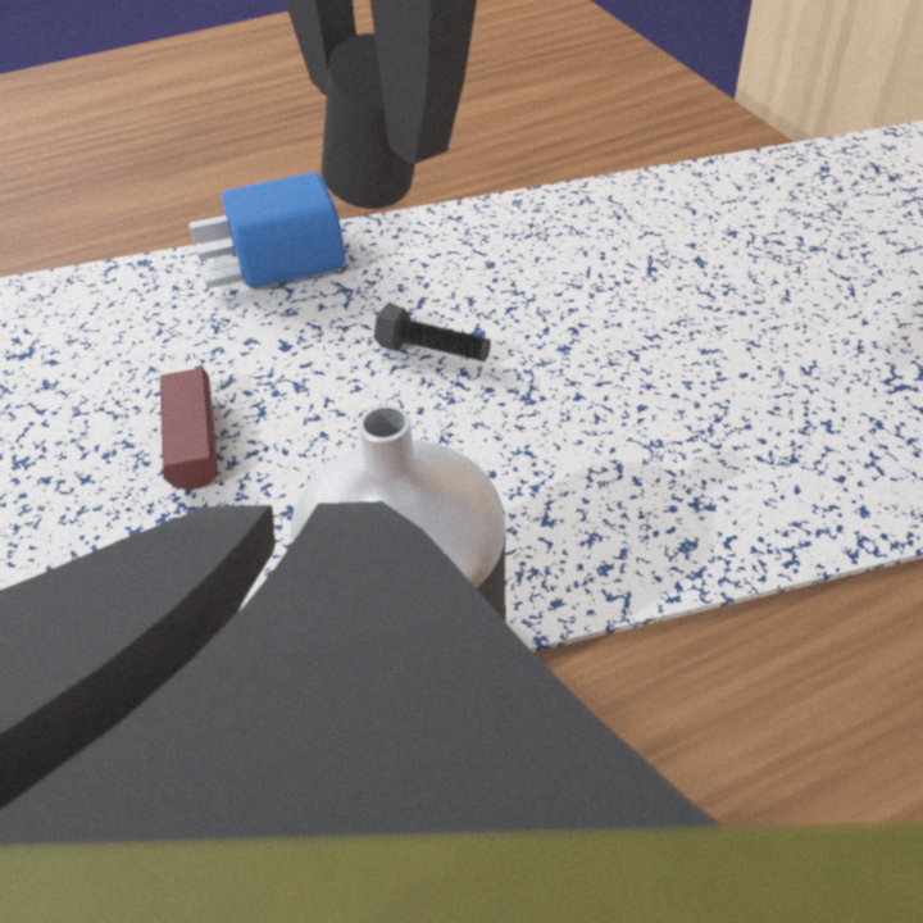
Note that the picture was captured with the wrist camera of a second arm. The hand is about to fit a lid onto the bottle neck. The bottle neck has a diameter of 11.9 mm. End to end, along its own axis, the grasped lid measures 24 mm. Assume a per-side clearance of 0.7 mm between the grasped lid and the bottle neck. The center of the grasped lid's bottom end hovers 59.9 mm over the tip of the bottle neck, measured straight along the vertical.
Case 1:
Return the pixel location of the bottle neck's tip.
(384, 422)

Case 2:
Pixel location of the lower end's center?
(367, 173)

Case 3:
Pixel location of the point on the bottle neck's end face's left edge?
(358, 425)

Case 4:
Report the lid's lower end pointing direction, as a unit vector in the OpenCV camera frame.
[-0.18, 0.43, 0.88]

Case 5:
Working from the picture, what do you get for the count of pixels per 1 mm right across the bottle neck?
4.4

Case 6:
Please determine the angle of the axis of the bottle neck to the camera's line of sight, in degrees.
45.7

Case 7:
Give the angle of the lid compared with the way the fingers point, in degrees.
21.2

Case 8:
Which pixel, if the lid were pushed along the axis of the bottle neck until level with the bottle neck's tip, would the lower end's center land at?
(394, 406)

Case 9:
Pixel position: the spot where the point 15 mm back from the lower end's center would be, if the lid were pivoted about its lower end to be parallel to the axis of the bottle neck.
(357, 96)

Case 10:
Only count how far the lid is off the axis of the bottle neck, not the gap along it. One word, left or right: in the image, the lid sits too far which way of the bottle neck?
right

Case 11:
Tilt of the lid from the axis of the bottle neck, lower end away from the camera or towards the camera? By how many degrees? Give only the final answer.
18.7 deg away

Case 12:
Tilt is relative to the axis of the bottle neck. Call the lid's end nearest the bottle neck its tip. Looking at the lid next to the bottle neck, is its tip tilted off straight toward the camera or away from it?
Its tip is tilted off away from the camera.

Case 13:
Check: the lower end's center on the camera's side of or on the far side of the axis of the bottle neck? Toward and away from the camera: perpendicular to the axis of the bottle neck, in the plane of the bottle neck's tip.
far side

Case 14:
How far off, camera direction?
5 mm too far from the camera.

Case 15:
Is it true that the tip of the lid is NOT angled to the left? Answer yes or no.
no

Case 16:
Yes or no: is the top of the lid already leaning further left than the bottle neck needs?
no
